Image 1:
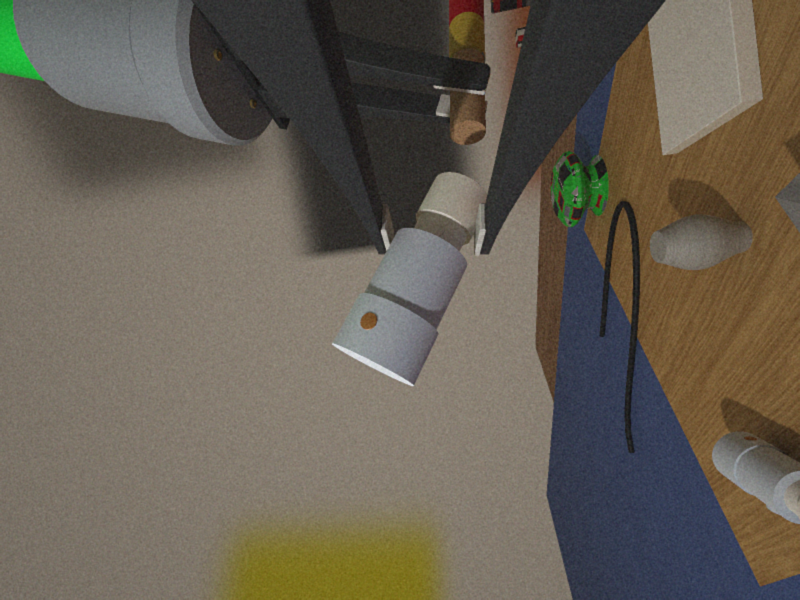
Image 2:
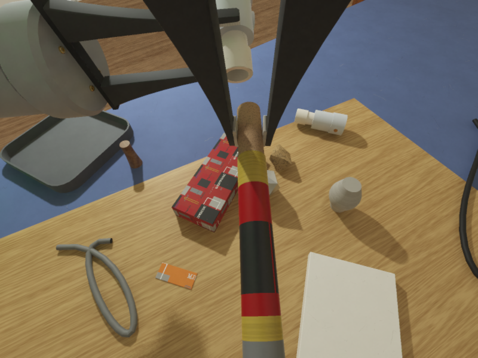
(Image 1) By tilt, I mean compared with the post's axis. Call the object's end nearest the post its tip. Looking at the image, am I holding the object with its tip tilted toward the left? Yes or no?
No

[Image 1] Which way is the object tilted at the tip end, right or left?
Right

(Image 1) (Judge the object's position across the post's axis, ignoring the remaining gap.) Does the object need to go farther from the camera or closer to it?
Farther from the camera, by 7.1 mm.

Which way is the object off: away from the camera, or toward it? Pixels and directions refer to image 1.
toward

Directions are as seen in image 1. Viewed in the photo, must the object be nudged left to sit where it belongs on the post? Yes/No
No

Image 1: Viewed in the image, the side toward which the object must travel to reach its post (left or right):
Right

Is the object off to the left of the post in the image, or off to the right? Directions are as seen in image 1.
It's off to the left.
